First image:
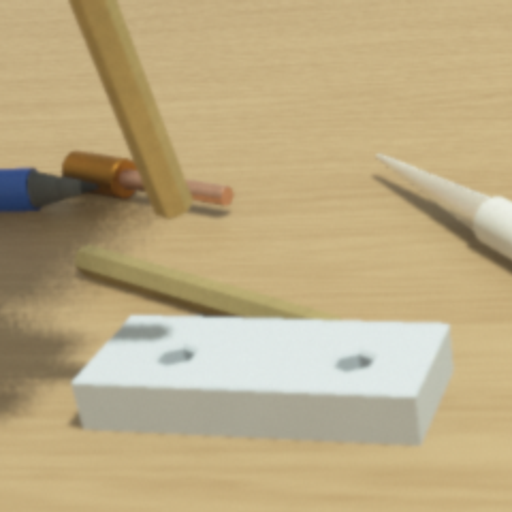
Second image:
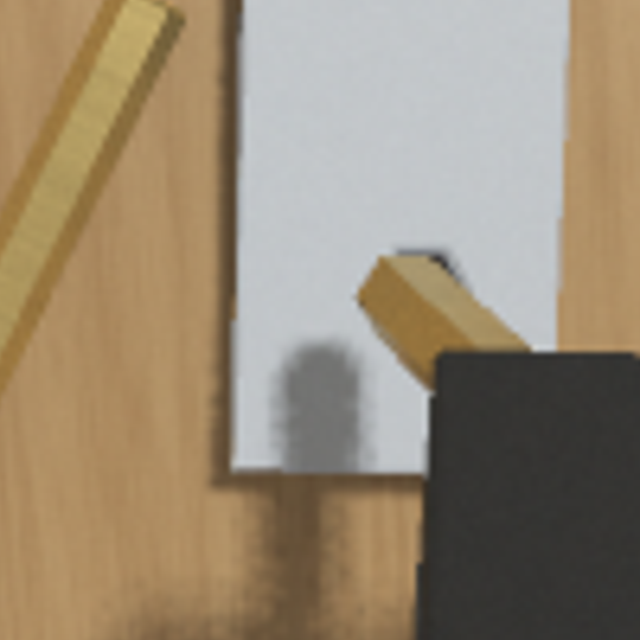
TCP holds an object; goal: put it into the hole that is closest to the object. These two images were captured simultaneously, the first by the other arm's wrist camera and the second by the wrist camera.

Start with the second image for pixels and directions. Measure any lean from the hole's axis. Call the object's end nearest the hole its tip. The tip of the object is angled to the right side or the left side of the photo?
It is angled to the left side.
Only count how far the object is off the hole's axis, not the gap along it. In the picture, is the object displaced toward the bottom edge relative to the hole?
No
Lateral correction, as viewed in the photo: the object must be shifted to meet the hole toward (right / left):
Right
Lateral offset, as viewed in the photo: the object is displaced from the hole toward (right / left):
Left
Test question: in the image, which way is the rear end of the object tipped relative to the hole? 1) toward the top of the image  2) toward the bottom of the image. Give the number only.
2
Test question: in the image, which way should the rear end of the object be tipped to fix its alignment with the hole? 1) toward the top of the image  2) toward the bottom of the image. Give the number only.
1
